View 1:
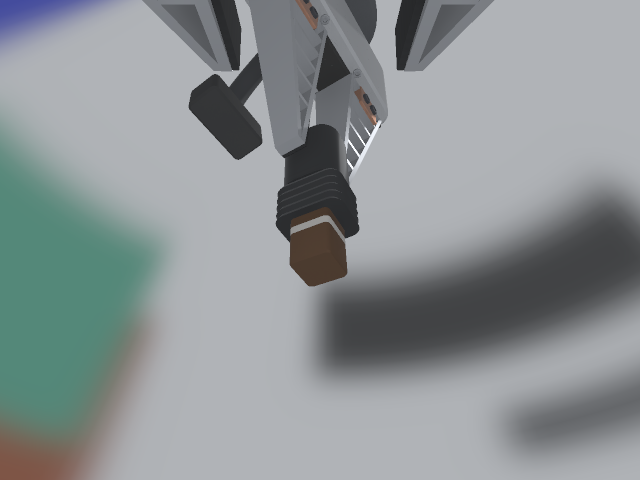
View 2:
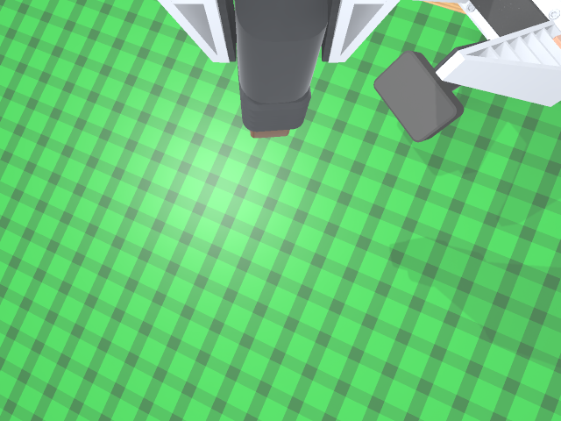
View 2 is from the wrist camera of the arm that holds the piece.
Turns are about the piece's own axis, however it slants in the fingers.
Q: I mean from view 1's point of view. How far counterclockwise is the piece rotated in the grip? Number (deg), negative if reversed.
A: -6.0
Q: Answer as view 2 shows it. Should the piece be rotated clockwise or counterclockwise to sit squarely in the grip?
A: Clockwise
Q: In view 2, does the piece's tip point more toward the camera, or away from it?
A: Away
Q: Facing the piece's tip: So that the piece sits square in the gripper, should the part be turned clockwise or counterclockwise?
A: Counterclockwise
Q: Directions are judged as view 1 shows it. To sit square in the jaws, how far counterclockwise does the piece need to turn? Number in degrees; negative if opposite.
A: 6.0
